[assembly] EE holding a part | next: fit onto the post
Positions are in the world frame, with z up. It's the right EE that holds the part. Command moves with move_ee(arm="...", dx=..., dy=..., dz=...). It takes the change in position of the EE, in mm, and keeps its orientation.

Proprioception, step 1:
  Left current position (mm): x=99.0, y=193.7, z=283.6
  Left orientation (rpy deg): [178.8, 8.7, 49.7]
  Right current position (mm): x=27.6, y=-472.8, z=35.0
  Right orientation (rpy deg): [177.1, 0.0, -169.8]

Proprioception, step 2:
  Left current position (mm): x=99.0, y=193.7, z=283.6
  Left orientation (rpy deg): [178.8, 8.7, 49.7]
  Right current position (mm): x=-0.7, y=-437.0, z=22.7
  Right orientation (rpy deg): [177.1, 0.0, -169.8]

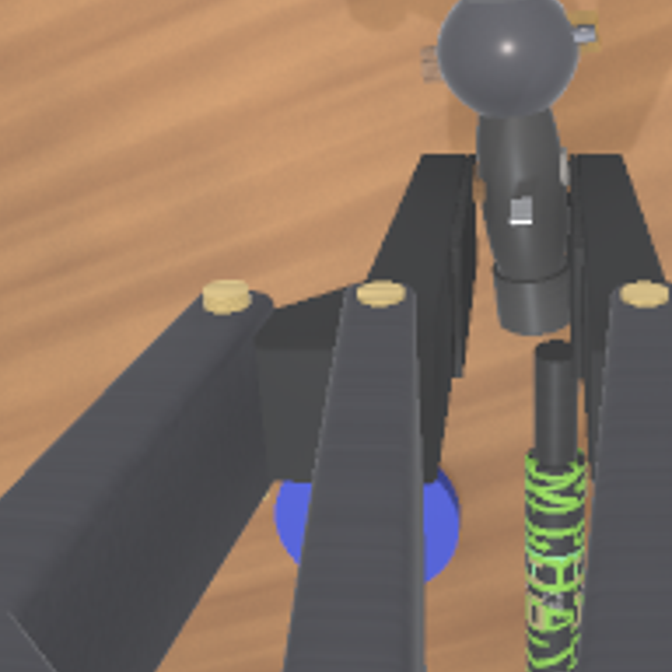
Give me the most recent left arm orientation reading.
[178.8, 8.7, 49.7]
